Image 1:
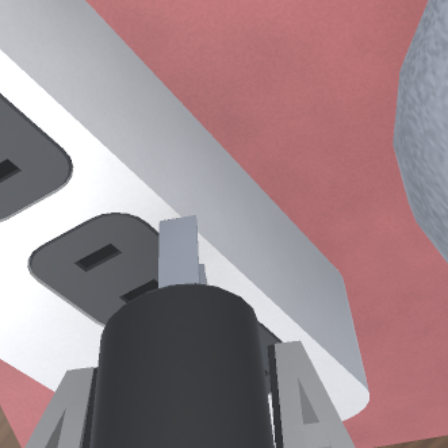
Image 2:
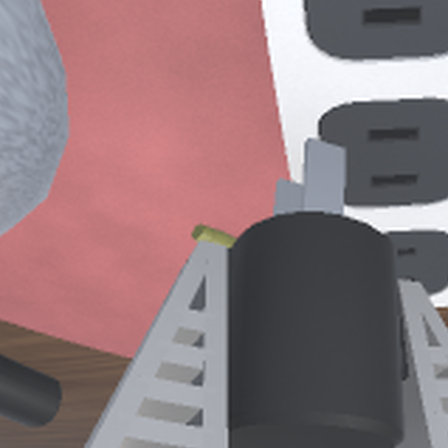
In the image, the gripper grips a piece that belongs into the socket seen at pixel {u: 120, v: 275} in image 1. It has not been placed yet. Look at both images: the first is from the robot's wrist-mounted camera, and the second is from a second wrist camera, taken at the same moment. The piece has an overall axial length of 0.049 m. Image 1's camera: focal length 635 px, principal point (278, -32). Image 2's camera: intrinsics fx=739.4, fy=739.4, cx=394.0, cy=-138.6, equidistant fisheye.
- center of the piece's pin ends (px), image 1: (183, 244)
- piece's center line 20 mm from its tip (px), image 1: (185, 355)
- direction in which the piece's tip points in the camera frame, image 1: [-0.15, -0.46, 0.88]
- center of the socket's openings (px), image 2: (393, 159)
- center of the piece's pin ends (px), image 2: (309, 164)
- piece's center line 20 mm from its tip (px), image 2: (303, 268)
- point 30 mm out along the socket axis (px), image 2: (408, 321)
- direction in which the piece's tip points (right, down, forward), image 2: [-0.03, -0.50, 0.87]
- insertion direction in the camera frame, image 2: [-0.07, -0.49, 0.87]
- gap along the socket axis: 0.3 mm
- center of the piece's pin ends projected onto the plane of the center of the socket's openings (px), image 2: (309, 162)
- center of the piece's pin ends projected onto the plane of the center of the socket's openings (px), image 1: (183, 242)

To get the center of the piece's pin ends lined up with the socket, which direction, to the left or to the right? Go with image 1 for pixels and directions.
left

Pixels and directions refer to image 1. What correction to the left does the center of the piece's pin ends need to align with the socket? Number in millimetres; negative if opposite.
+10.7

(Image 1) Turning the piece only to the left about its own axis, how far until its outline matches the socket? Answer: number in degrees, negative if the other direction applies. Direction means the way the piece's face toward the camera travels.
+28

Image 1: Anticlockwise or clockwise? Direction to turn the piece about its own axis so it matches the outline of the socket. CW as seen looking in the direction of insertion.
anticlockwise

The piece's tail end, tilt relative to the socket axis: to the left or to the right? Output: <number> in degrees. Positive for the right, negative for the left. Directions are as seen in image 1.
+2

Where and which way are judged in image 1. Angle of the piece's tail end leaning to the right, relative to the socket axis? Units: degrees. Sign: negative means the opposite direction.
+2

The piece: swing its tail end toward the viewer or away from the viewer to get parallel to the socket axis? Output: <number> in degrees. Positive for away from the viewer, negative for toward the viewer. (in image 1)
+1

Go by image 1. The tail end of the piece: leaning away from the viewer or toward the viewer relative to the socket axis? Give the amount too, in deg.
1 degree toward

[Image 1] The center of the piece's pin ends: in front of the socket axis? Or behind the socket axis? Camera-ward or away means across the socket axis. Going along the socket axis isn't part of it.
in front

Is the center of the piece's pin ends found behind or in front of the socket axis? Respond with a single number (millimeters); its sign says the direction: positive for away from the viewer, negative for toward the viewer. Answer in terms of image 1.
-8.8

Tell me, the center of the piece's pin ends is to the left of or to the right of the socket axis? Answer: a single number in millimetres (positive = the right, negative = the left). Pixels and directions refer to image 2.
-13.9

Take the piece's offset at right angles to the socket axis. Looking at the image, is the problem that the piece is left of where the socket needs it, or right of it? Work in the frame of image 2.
It's left of it.
